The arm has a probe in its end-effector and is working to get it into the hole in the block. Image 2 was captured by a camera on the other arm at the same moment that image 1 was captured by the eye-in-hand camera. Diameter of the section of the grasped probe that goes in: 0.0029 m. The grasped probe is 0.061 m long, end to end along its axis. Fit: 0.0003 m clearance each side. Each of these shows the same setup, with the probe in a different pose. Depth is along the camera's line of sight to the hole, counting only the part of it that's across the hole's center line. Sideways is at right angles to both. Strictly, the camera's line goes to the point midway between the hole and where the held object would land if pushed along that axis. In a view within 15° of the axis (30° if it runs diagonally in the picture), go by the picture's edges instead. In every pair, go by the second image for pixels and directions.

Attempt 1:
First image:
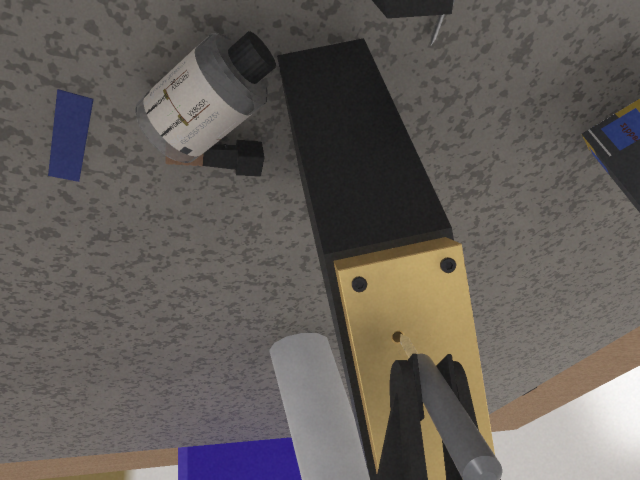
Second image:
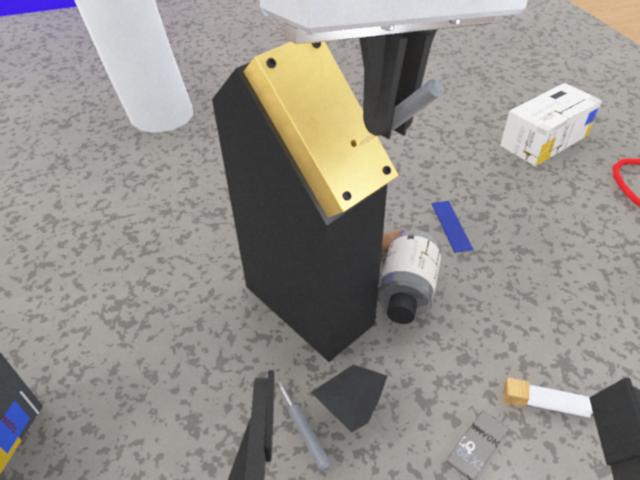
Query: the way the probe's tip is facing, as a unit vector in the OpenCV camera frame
[-0.43, 0.21, 0.88]

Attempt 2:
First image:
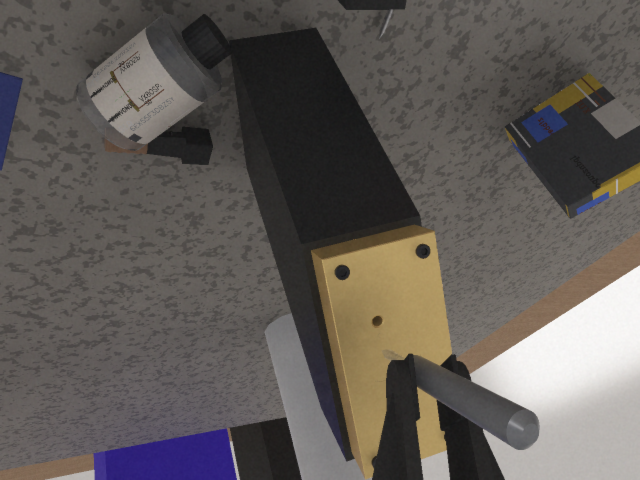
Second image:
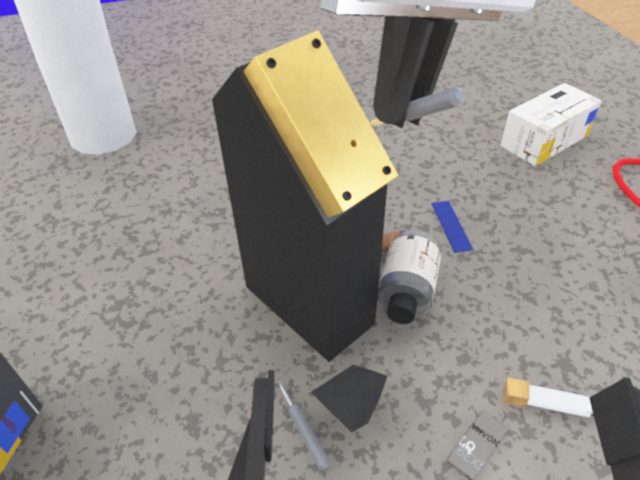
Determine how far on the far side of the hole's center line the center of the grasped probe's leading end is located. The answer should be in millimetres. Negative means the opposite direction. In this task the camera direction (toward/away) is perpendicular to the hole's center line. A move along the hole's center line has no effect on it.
4
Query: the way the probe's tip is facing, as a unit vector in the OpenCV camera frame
[-0.46, -0.02, 0.89]

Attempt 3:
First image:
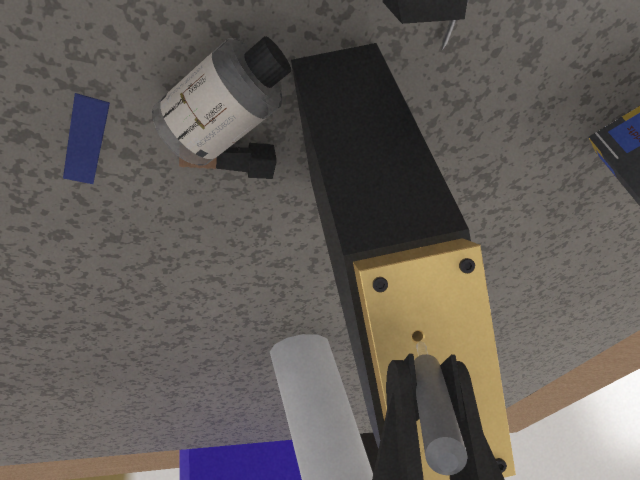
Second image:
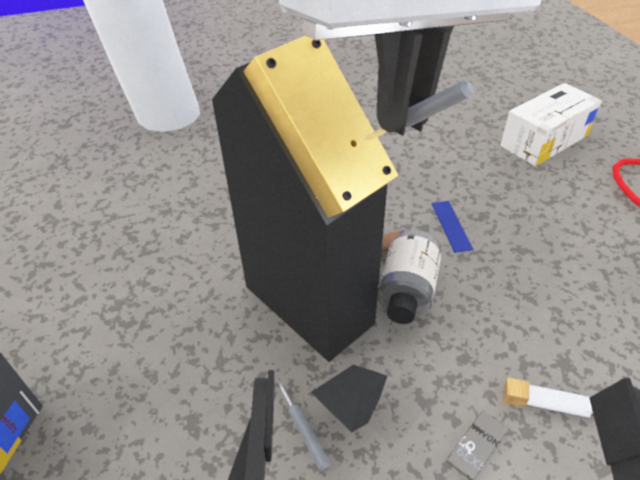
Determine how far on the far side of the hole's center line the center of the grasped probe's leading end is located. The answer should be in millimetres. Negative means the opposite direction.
1
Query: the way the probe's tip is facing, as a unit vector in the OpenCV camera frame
[-0.62, 0.20, 0.76]

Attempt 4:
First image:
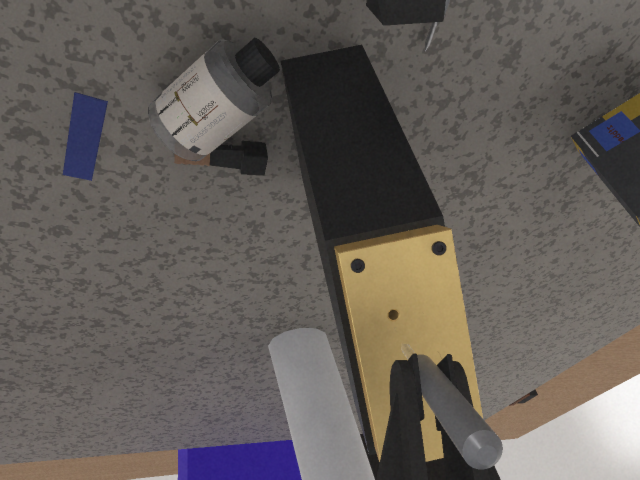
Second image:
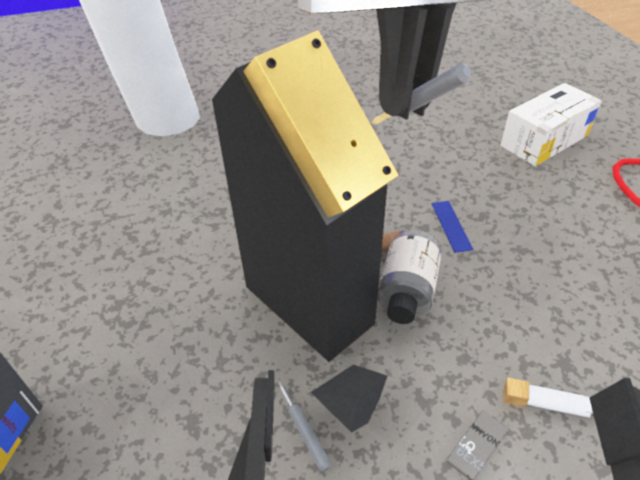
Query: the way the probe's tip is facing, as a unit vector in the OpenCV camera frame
[-0.48, 0.11, 0.87]
